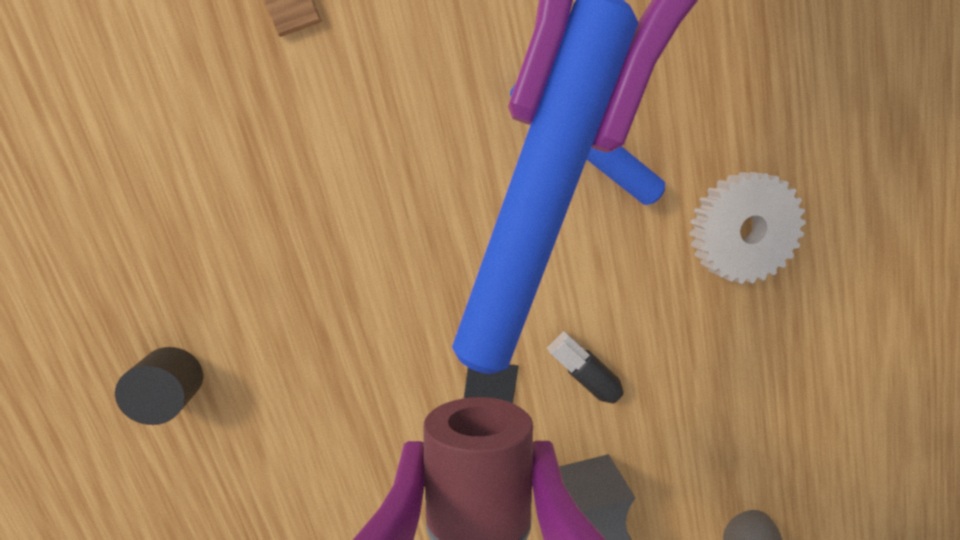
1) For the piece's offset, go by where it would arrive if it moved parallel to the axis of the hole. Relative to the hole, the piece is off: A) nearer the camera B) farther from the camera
B

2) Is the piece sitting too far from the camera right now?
Yes

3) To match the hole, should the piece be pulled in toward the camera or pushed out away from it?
Pulled in

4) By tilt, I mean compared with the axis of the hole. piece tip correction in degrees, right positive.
19

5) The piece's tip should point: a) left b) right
b

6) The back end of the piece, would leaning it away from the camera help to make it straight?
No

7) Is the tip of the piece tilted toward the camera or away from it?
toward
